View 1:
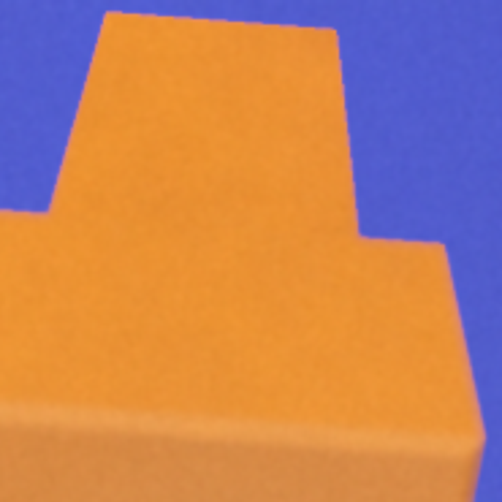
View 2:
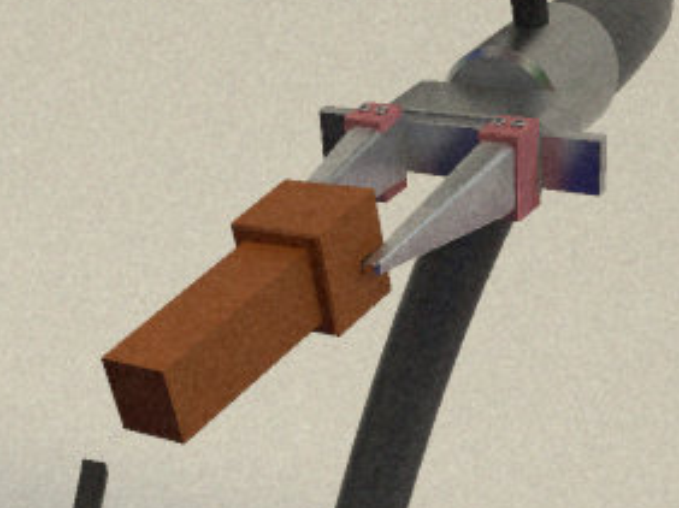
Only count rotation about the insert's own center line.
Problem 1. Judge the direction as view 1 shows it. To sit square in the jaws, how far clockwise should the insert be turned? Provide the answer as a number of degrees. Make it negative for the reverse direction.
-3

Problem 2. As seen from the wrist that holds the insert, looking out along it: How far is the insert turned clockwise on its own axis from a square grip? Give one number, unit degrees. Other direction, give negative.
+3

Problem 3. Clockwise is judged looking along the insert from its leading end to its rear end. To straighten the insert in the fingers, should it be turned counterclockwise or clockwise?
clockwise

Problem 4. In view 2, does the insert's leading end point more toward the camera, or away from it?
toward
